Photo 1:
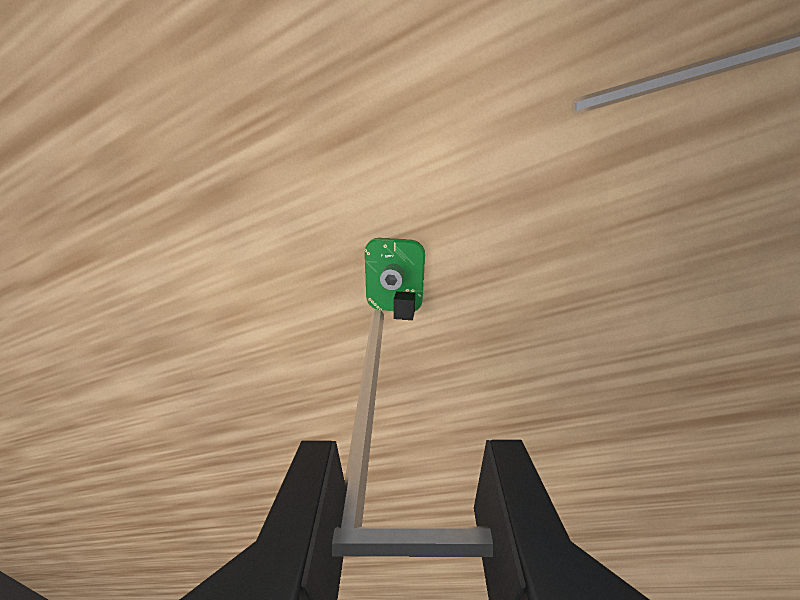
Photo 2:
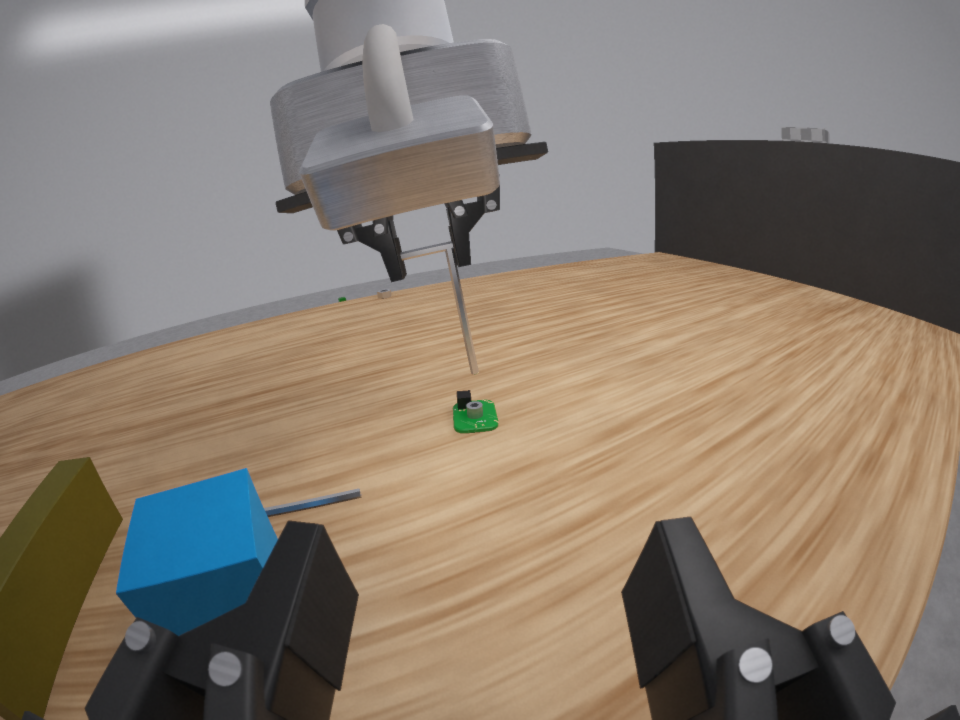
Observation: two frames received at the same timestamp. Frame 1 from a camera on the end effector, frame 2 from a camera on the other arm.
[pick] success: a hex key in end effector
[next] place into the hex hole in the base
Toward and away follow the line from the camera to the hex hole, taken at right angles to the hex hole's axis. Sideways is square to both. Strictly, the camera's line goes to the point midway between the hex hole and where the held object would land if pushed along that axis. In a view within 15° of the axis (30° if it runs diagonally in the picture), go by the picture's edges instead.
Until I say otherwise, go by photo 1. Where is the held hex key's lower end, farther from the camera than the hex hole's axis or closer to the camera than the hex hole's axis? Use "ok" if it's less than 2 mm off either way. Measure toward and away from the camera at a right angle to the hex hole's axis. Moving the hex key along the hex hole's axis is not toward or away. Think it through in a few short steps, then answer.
Photo 1: tip at (378, 314), hex hole at (391, 280)
Photo 2: tip at (475, 373), hex hole at (474, 405)
Let g be the gap along the axis, d the offset away from photo 1's camera, and s the offset to the right in photo 1
s ≈ 0.3 mm
In photo 1 it looks 12.9 mm out along the axis: 0.44 g + 0.9 d = 12.9
In photo 2 it looks 17.1 mm out along the axis: 0.88 g + 0.45 d + 0.15 s = 17.1
Solving: g = 16.1 mm, d = 6.5 mm
Final answer: farther
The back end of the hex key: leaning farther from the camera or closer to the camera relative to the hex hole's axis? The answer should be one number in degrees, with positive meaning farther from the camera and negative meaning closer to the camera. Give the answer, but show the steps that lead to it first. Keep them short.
If it were straight, the hex key would be seen about 32° from end-on
It's seen about 34° from end-on
Its back end leans 34 - 32 = 2° farther from the camera, so its tip points closer to the camera
Final answer: 2
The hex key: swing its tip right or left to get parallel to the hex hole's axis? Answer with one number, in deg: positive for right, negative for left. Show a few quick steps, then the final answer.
Tip at (378, 314)
50 mm back along its center line: (361, 441)
If it were straight, that would be at (332, 429)
The difference has a component of 31.4 px right
At about 4.58 px/mm, that's 31.4 / 4.58 = 6.9 mm
Its back end leans asin(6.9 / 50) = 8° that way, so its tip points left
Final answer: 8
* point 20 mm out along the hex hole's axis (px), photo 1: (381, 304)
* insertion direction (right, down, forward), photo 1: [0.13, -0.46, 0.88]
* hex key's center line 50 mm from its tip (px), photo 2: (456, 282)
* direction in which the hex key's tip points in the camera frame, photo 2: [0.19, 0.93, 0.32]
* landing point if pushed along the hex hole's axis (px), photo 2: (477, 399)
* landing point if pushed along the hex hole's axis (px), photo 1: (386, 294)
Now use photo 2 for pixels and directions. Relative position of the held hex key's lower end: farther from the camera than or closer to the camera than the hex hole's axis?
farther
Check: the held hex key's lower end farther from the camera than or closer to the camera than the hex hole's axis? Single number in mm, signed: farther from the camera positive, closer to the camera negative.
6.3
